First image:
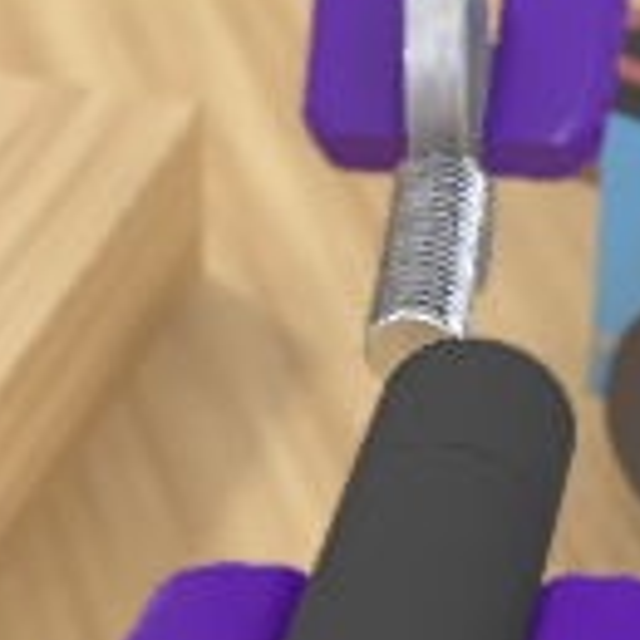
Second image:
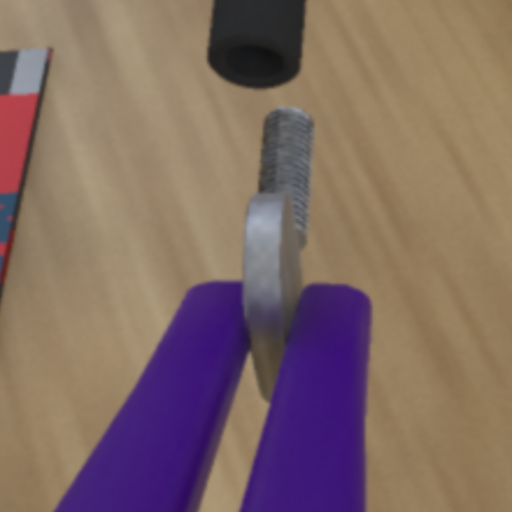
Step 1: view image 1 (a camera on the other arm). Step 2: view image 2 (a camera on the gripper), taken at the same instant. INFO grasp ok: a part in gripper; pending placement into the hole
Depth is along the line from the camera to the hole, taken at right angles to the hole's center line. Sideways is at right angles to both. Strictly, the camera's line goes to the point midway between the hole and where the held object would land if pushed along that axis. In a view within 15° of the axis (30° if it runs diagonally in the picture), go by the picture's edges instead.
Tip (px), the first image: [413, 355]
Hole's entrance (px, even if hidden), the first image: [477, 423]
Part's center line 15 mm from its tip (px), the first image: [442, 182]
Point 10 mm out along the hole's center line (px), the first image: [505, 335]
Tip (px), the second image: [289, 123]
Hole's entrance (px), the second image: [253, 65]
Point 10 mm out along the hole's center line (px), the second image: [244, 152]
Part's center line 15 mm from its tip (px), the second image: [280, 242]
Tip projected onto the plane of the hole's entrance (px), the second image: [294, 64]
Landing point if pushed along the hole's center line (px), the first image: [390, 417]
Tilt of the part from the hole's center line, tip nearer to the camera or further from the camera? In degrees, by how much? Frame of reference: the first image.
11° further
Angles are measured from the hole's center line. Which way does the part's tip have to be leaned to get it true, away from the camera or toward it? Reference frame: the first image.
Toward
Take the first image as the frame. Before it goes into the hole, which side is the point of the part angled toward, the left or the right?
It's angled toward the right.
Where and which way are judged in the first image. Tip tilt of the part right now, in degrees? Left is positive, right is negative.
-6°
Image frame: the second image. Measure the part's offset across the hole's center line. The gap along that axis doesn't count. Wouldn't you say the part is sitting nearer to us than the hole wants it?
Yes
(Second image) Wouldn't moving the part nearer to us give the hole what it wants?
No
